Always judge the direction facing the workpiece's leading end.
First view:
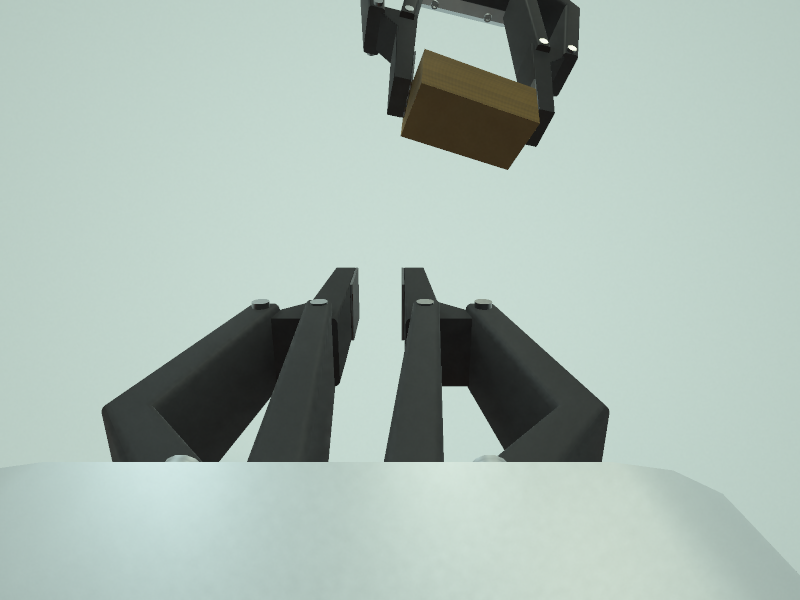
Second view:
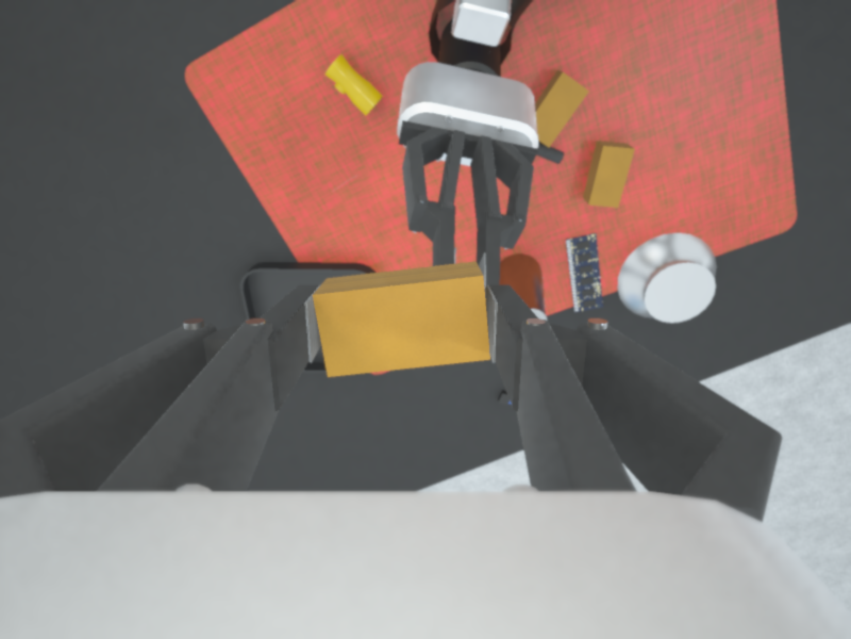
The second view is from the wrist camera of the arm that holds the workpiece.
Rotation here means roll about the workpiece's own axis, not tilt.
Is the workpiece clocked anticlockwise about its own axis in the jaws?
No
